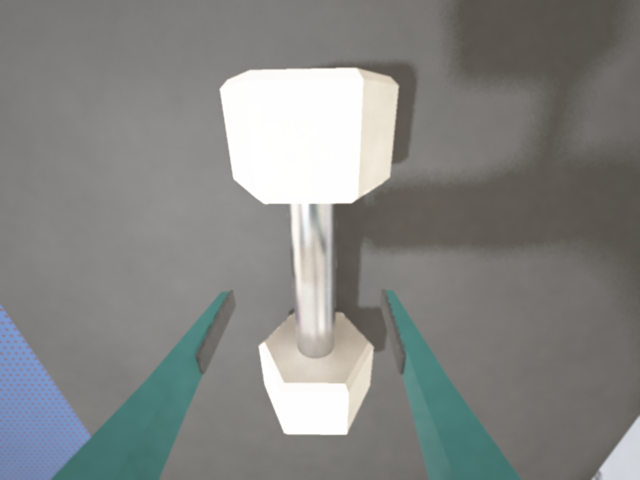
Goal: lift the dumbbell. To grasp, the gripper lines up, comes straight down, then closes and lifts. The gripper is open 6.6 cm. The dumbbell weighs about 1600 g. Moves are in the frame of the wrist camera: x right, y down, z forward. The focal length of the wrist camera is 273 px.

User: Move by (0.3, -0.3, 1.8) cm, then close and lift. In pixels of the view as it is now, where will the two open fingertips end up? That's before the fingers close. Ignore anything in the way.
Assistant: (251, 284) and (379, 283)

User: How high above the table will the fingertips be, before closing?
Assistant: 3.9 cm

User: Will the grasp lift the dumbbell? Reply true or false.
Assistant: false

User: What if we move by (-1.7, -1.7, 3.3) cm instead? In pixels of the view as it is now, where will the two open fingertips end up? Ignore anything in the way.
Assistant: (223, 255) and (338, 254)
